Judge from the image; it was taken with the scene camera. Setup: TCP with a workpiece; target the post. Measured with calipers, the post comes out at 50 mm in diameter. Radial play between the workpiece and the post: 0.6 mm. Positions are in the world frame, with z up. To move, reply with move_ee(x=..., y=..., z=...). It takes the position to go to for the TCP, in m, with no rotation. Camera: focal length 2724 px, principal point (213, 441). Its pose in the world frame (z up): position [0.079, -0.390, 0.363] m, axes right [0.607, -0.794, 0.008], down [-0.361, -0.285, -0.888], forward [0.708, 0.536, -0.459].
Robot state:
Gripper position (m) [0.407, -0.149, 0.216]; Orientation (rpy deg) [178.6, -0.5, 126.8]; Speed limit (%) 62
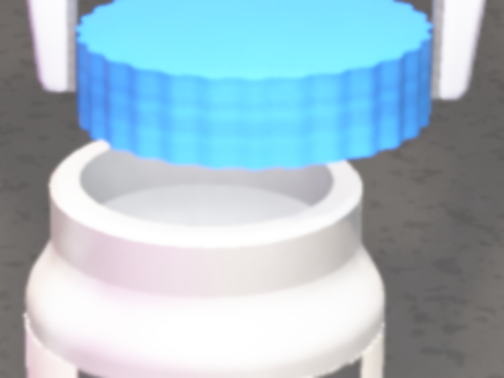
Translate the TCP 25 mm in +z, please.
move_ee(x=0.407, y=-0.149, z=0.241)
